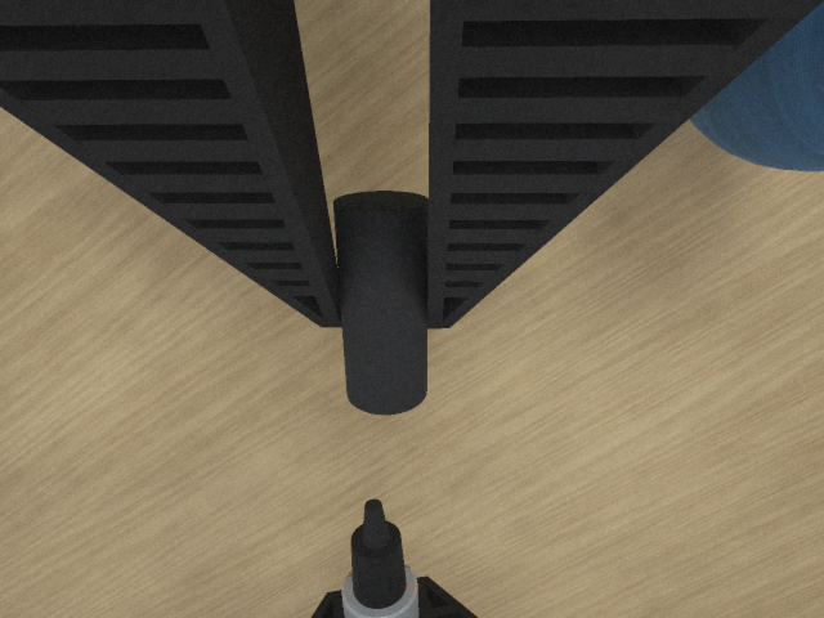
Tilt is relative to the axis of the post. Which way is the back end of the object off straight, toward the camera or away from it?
Toward the camera, by 5.6°.
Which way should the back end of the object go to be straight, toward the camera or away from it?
Away from the camera, by 5.6°.
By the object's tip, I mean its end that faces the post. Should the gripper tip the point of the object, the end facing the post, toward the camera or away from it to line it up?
Toward the camera
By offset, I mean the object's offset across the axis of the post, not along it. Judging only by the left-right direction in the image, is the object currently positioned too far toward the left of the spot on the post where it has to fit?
No
